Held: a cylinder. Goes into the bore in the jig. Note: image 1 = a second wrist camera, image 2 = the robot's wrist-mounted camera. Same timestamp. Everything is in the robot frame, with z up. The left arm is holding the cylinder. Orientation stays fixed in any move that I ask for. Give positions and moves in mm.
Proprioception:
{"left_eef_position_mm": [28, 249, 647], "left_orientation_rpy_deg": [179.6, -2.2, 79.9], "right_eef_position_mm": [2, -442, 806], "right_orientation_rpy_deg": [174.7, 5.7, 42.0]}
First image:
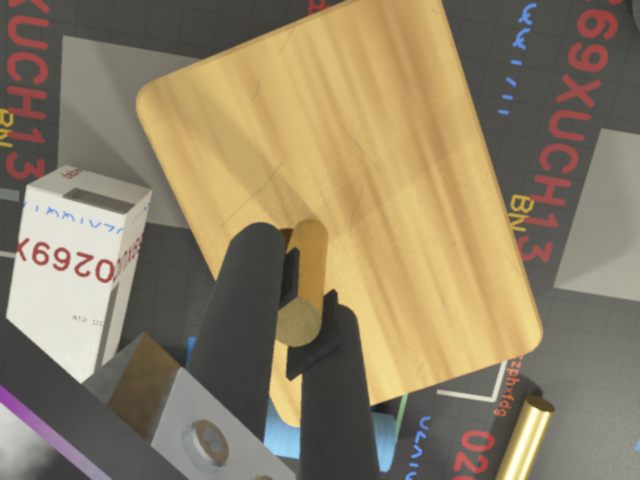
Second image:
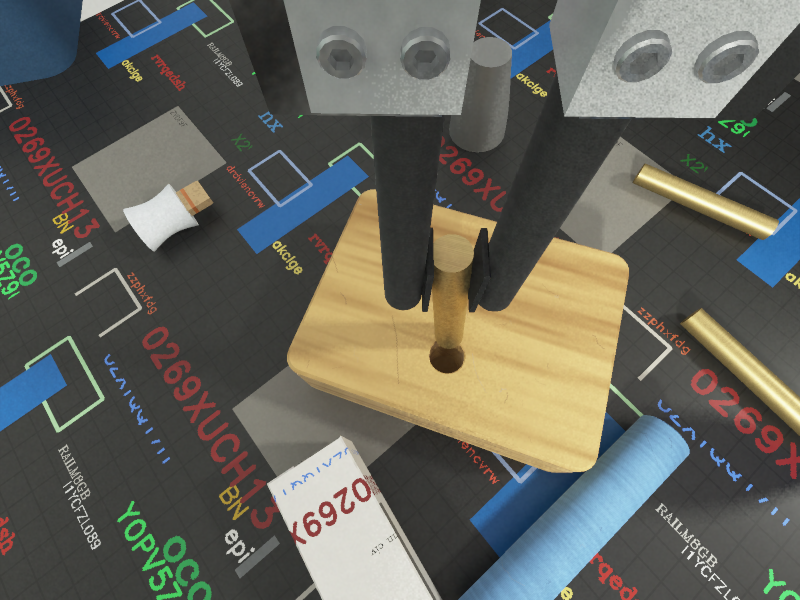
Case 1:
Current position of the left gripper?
[28, 249, 647]
